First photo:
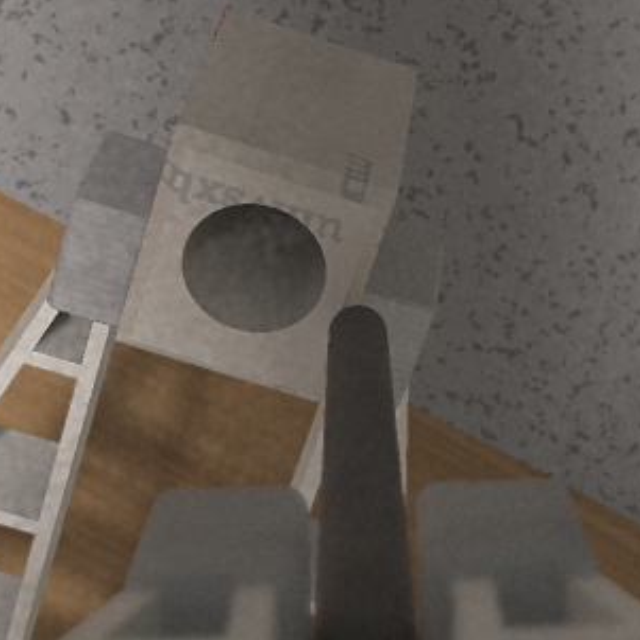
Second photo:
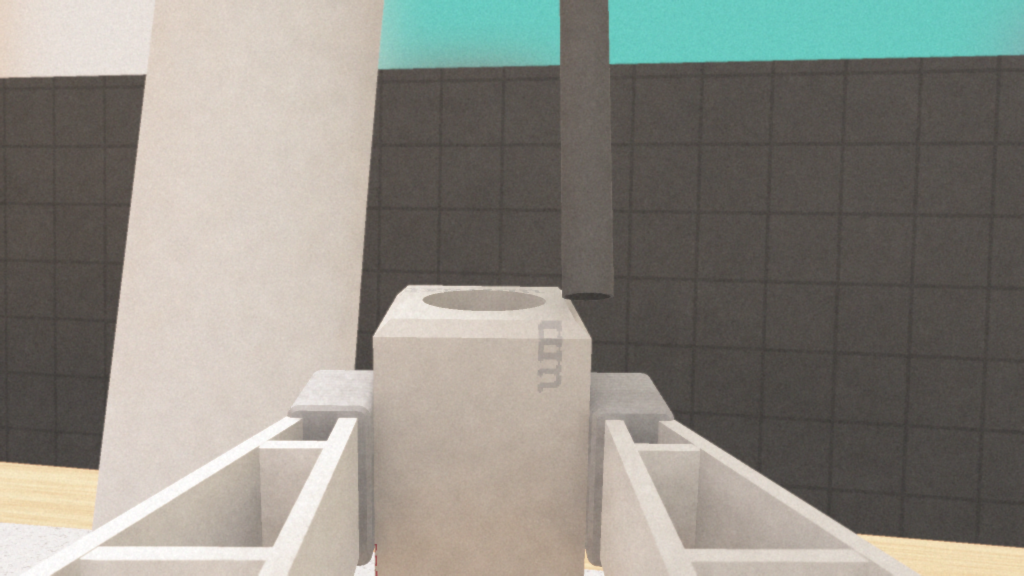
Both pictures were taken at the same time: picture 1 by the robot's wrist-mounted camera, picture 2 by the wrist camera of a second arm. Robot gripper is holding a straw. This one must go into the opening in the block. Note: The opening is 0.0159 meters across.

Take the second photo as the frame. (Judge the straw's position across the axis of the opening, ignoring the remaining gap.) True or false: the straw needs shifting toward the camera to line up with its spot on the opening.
False
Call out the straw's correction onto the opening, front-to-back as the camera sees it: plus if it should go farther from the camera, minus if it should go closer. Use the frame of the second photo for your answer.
+2.5 mm
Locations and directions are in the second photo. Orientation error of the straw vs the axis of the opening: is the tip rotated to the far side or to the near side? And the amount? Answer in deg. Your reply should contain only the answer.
Near side, 18°
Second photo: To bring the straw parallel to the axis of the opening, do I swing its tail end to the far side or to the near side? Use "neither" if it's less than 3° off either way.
Near side
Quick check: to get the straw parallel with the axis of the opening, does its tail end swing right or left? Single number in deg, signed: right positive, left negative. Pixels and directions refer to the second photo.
+1
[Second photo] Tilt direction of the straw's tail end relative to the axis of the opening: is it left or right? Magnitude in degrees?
Left, 1°
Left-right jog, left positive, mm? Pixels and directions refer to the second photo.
13.1 mm
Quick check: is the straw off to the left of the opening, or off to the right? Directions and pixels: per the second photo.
It's off to the right.
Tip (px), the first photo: [357, 334]
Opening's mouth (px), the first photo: [254, 269]
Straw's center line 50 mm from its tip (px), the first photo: [360, 450]
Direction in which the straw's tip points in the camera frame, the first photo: [-0.05, -0.20, 0.98]
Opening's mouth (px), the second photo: [484, 299]
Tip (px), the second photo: [587, 296]
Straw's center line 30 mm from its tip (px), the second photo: [584, 70]
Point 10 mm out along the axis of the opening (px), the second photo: [485, 222]
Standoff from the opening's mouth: 1.1 mm
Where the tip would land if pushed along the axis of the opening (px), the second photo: [587, 305]
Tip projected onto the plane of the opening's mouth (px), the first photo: [358, 329]
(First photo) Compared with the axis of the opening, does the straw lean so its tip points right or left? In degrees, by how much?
Left, 1°
